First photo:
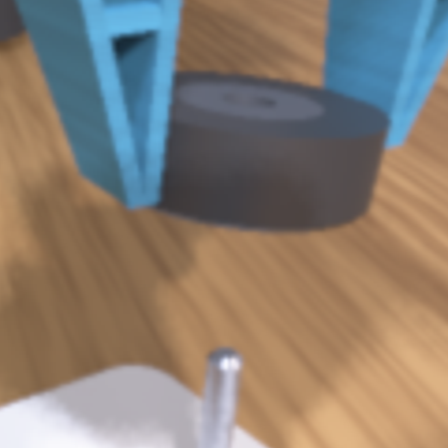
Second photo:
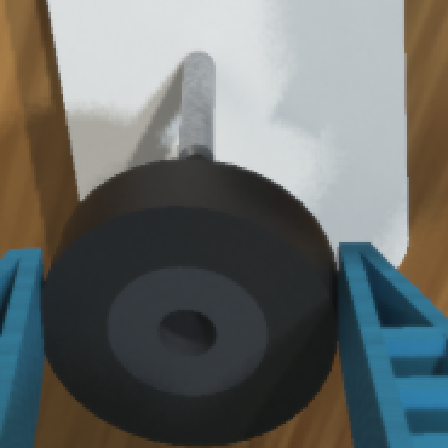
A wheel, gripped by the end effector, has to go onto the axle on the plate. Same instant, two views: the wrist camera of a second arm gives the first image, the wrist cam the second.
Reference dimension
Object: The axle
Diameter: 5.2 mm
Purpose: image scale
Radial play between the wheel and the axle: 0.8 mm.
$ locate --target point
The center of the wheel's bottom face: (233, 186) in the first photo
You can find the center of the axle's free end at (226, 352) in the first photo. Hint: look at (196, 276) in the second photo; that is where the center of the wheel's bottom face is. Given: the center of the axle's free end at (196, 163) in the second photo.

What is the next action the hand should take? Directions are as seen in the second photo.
Swing the wheel's rear end 5 deg right, pivoting on its leading end. Shift the wheel 2.1 mm to the near side. Then slide it straight on.

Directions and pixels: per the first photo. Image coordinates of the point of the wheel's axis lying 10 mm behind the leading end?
(246, 110)

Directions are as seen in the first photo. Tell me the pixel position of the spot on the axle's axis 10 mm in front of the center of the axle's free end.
(233, 291)

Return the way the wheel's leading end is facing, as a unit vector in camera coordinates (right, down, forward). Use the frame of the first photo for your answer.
[-0.08, 0.88, 0.46]

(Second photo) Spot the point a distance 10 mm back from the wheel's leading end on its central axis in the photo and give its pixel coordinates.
(188, 326)

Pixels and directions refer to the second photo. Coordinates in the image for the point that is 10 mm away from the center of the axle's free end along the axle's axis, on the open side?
(195, 200)

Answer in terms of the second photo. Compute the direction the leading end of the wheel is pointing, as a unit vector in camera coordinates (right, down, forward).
[0.06, -0.49, 0.87]

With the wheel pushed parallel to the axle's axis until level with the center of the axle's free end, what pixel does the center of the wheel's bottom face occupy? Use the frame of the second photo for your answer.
(199, 177)

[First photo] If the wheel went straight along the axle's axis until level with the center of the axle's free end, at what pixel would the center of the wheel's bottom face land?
(215, 346)

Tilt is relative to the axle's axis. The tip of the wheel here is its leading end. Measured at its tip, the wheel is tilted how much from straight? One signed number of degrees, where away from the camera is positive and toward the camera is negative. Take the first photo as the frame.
-4°

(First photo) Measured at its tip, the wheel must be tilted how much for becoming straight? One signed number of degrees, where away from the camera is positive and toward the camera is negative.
+4°
